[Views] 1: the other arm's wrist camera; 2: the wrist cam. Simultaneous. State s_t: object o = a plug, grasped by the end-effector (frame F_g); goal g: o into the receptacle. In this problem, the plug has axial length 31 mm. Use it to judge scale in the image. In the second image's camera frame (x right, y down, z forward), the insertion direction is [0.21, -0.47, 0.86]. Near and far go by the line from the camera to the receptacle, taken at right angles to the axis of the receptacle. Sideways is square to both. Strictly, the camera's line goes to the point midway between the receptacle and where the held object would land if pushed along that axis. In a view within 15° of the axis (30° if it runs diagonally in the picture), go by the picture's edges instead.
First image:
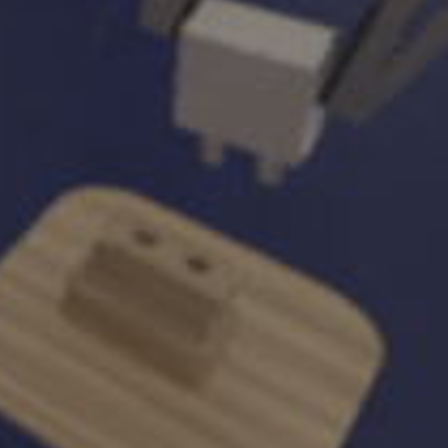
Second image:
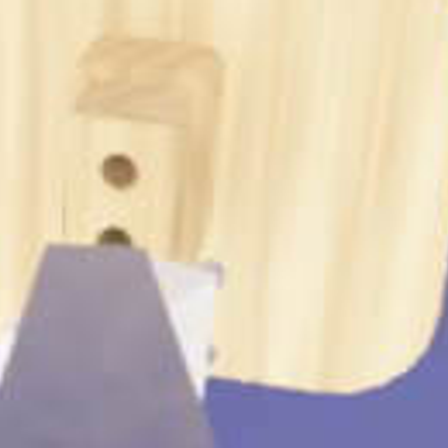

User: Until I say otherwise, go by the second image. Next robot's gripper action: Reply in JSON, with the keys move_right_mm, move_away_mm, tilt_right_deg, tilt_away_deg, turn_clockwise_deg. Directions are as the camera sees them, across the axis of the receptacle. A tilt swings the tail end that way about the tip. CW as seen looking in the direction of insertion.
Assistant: {"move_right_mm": -11.8, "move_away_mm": 0.1, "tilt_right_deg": 17, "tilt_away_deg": 1, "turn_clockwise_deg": 0}
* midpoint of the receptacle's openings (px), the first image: (170, 249)
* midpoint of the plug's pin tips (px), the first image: (240, 166)
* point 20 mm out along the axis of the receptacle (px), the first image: (206, 154)
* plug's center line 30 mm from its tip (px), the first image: (257, 33)
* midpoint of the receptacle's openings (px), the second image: (116, 210)
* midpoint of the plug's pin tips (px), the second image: (206, 313)
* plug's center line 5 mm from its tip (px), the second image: (183, 331)
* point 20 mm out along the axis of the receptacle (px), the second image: (70, 303)
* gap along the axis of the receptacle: 12.8 mm
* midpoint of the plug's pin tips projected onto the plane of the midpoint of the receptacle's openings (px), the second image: (226, 252)
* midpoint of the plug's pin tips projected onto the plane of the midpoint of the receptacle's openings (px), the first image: (217, 225)
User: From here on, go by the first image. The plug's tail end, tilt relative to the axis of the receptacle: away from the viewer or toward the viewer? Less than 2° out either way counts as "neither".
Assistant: toward
